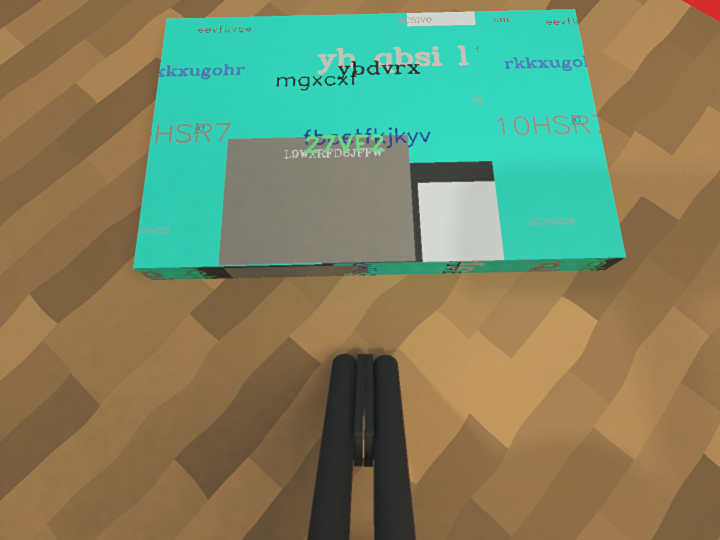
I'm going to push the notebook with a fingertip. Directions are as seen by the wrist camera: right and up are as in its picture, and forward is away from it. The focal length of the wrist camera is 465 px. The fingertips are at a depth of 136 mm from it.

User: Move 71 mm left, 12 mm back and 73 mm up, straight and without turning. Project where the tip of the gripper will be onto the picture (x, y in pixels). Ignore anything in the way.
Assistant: (99, 103)

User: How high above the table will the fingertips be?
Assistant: 39 mm

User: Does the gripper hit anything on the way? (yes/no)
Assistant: no

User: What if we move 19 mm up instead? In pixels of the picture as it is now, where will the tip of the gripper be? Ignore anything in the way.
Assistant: (365, 301)
